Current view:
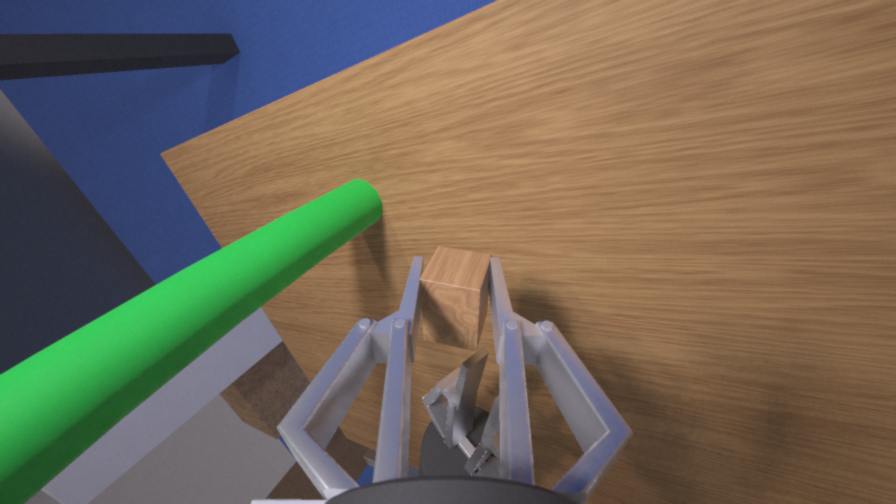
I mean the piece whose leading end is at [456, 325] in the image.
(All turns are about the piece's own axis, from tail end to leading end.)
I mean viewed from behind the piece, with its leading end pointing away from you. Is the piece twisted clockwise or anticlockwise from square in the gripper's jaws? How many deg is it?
clockwise, 15°
